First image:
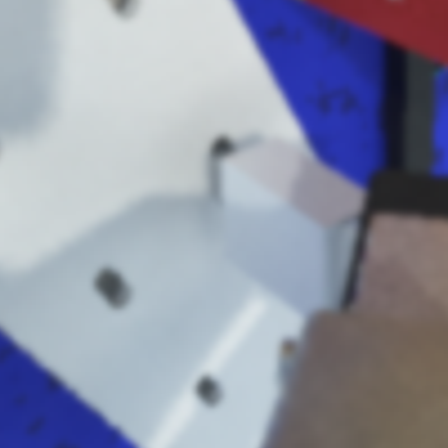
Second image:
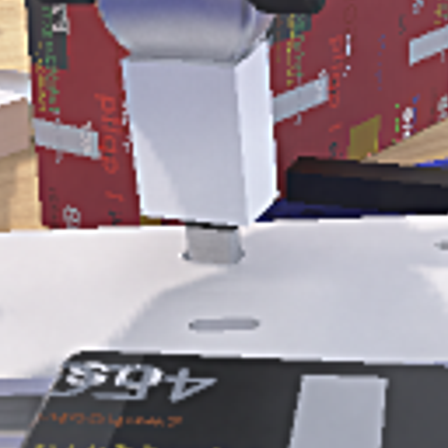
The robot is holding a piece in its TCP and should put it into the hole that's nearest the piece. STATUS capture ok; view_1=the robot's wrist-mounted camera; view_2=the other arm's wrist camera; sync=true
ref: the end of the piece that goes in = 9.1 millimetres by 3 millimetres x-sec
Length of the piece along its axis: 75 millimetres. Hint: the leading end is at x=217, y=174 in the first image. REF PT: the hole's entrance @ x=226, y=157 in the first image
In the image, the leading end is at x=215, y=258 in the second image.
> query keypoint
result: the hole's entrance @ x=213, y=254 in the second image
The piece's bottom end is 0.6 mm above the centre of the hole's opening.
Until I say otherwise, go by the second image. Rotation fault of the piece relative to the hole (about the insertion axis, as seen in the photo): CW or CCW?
CW
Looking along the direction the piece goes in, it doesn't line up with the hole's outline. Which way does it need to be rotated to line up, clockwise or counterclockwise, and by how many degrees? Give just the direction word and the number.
counterclockwise 30
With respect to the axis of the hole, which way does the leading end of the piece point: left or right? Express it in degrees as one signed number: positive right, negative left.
+5
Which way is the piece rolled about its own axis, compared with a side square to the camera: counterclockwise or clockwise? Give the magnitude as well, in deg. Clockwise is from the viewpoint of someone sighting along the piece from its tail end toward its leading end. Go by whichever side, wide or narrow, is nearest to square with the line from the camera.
Unclear from this view: somewhere between 42 degrees clockwise and 13 degrees clockwise. I'd look again from closer, or from another side.
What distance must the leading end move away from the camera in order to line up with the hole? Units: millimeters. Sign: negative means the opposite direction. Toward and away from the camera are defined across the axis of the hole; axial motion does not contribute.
+3.1
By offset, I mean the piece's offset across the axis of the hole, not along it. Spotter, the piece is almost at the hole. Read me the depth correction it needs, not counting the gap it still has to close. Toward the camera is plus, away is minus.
-3.1 mm
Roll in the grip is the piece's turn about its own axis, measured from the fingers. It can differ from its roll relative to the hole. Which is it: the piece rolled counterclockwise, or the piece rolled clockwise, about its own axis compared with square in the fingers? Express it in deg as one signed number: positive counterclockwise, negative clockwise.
0
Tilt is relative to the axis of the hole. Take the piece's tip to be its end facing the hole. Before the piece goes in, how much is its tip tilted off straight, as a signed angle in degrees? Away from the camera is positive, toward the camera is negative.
+5°
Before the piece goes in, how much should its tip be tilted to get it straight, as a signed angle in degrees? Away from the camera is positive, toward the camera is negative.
-5°
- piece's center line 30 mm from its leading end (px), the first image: x=340, y=259
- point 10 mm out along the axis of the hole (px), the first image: x=271, y=183
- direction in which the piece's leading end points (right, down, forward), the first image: [-0.67, -0.42, 0.62]
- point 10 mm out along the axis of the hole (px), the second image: x=212, y=193
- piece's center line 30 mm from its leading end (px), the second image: x=195, y=67
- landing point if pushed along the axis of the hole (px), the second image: x=215, y=262
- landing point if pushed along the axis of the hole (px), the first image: x=214, y=172
